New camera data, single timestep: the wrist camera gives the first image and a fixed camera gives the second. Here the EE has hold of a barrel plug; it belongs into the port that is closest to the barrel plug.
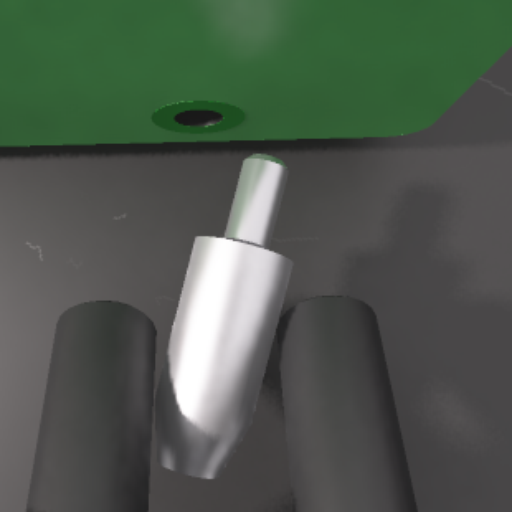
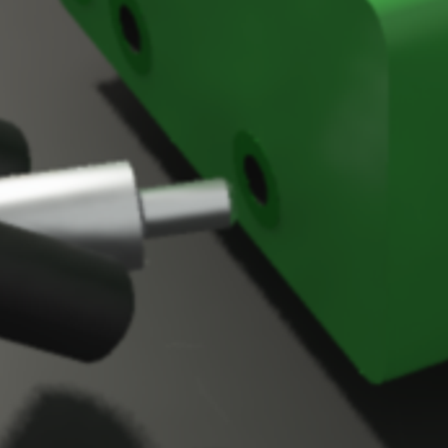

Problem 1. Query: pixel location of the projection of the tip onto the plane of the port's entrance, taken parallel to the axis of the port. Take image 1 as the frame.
(266, 101)
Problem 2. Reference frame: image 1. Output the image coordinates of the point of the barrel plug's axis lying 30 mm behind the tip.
(204, 405)
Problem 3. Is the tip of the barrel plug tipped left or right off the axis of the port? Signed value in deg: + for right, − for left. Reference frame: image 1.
+16
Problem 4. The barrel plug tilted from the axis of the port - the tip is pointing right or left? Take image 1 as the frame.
right
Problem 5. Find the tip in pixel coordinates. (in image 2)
(233, 201)
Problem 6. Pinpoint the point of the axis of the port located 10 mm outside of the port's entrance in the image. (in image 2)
(176, 205)
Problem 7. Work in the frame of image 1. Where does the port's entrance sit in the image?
(198, 118)
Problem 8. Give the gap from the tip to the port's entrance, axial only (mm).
7 mm
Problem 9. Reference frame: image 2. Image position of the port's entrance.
(256, 179)
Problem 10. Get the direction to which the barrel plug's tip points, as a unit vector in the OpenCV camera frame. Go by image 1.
[0.25, -0.97, -0.05]
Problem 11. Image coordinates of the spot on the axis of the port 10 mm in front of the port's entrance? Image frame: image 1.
(200, 198)
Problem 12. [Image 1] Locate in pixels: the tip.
(267, 160)
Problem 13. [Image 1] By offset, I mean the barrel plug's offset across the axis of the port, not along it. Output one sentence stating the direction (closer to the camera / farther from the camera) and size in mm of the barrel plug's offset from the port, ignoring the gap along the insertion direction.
The barrel plug is 5 mm closer to the camera.
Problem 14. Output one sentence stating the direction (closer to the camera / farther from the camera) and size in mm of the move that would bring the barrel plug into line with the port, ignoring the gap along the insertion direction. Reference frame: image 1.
Move it 5 mm farther from the camera.
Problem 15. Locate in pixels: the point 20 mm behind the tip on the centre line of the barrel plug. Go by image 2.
(52, 226)
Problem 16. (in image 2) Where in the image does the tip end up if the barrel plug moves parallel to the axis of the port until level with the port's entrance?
(288, 184)
